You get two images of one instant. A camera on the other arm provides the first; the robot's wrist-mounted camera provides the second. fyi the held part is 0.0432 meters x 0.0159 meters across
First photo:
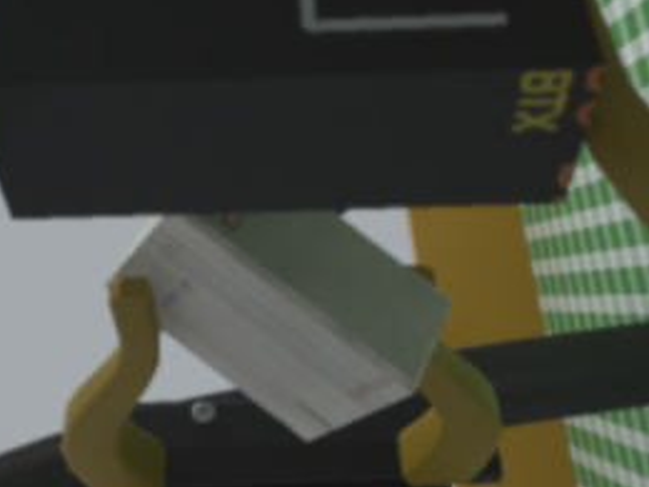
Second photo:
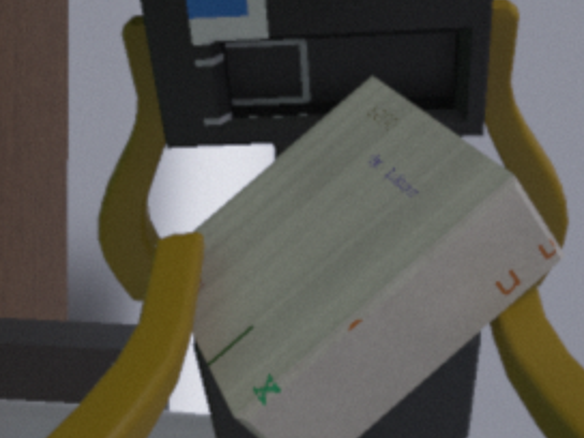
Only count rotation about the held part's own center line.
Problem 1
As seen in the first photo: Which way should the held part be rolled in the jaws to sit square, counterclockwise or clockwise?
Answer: Counterclockwise

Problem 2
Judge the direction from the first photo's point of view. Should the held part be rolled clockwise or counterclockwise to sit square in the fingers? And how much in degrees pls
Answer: Counterclockwise, 33°

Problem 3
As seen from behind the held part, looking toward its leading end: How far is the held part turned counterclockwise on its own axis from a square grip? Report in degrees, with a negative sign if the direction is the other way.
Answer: 33
